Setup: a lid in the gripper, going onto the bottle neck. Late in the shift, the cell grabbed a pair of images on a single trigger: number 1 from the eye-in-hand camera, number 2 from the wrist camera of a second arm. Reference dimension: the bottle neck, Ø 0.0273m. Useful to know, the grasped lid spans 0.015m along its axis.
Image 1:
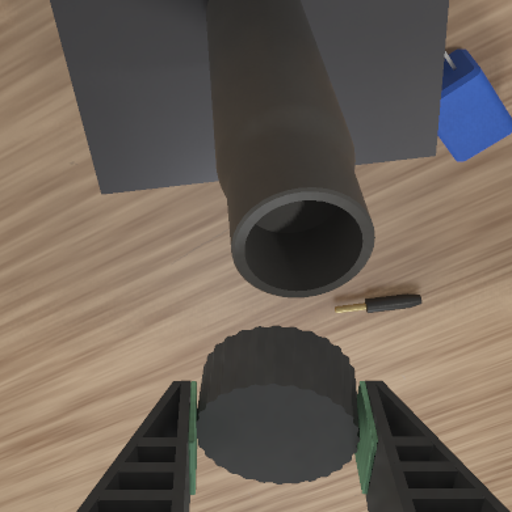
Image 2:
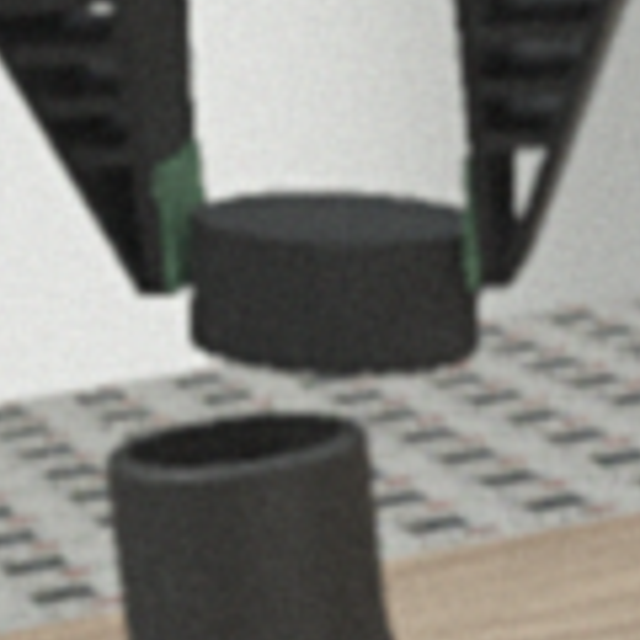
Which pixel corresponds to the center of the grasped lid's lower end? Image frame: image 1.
(278, 378)
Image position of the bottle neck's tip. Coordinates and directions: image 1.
(303, 247)
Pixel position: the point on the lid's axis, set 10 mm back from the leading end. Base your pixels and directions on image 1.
(277, 417)
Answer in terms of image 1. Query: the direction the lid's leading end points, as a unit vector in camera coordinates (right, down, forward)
[0.09, -0.59, 0.80]
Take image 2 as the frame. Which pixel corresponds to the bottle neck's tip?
(235, 441)
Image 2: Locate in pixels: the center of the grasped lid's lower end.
(333, 344)
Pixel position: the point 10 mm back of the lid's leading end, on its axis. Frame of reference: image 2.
(335, 256)
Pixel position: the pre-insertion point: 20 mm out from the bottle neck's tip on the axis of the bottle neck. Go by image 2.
(212, 247)
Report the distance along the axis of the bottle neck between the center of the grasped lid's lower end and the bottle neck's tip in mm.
2.5 mm
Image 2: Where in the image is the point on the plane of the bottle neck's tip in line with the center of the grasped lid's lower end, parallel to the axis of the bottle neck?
(335, 366)
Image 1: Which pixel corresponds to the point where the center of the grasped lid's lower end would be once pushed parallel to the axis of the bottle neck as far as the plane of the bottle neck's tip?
(277, 369)
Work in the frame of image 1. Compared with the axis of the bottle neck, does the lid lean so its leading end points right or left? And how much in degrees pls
right, 8°
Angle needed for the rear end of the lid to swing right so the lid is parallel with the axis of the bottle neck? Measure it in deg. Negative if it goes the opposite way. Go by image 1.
8
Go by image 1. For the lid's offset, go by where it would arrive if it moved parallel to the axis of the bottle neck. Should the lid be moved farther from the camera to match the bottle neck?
No
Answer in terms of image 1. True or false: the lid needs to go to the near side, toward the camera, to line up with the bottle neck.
True
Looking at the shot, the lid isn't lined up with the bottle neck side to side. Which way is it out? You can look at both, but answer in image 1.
Left
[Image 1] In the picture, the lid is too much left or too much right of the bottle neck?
Too much left
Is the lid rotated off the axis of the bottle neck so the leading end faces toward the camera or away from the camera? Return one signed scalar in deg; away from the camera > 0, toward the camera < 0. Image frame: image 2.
2
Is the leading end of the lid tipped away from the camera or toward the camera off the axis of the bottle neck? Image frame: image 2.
away
